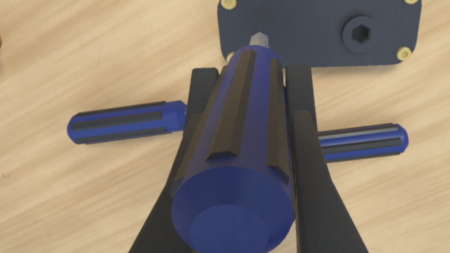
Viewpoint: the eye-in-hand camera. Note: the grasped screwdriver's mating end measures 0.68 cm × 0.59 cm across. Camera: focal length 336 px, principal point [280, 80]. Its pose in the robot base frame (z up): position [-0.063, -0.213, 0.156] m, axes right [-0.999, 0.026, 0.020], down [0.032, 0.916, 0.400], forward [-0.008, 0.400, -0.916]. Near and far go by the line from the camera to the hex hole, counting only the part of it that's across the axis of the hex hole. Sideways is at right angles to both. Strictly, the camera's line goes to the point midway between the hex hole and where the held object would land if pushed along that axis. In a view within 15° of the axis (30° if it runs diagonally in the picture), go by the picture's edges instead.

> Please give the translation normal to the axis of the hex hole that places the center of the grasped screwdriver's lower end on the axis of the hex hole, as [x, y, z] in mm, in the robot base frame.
[-42.2, 4.6, 0.0]
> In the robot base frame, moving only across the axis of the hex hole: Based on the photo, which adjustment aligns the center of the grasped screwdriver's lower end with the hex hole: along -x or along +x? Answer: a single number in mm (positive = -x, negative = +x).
42.2
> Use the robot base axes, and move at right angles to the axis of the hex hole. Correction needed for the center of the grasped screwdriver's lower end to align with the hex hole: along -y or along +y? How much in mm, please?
4.6 mm +y
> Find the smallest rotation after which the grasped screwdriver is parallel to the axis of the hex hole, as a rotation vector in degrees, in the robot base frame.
[-2, 0, 0]
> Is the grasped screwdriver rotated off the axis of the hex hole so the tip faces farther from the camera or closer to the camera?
Farther
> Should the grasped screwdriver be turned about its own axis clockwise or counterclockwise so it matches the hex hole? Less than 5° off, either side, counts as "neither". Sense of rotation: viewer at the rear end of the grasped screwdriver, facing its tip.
neither
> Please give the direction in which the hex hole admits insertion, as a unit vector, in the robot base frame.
[0.00, 0.00, -1.00]
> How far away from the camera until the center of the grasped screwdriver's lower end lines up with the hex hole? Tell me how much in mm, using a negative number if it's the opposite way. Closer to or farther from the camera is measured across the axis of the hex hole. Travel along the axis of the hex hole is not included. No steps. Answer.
19.9
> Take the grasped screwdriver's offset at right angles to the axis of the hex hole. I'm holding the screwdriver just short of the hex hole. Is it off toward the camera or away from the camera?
It's off toward the camera.
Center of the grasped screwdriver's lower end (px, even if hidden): [259, 40]
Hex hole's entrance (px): [361, 34]
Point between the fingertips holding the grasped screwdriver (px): [252, 75]
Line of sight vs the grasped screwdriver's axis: 15°
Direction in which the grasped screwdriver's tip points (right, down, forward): [-0.02, -0.37, 0.93]
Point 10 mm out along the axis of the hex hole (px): [367, 41]
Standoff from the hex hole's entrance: 19.4 mm
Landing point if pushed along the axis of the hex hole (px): [261, 27]
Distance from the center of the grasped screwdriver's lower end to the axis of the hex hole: 42.4 mm
